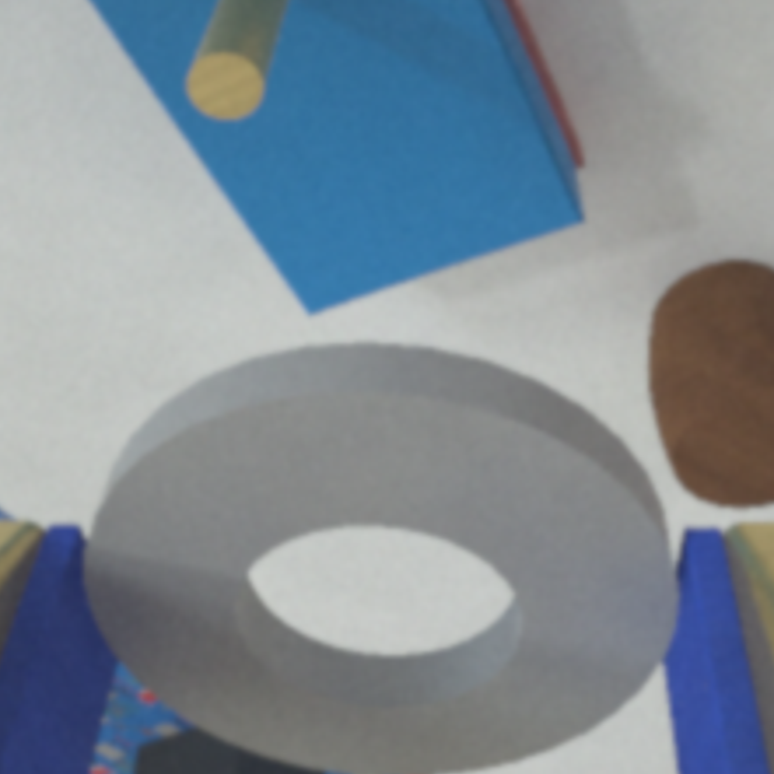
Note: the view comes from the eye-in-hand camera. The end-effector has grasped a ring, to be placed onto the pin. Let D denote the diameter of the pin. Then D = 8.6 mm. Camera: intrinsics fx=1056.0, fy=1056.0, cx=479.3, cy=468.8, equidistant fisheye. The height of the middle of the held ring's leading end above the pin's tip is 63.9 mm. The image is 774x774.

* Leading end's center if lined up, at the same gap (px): (95, 564)
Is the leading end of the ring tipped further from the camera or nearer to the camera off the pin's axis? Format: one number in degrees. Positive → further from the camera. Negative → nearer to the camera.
6
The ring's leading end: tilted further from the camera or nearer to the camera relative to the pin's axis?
Further
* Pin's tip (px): (225, 86)
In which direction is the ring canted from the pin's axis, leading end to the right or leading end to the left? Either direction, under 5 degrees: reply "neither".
neither
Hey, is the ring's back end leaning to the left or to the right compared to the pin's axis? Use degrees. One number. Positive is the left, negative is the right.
4
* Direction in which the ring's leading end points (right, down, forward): [0.00, -0.68, 0.73]
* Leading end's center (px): (382, 571)
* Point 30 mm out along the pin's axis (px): (174, 251)
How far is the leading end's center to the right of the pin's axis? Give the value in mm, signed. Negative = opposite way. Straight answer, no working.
19
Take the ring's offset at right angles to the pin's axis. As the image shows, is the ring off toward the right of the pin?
Yes
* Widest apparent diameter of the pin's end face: 76 px
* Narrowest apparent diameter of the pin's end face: 65 px
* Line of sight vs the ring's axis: 49 degrees
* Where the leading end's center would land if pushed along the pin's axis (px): (402, 87)
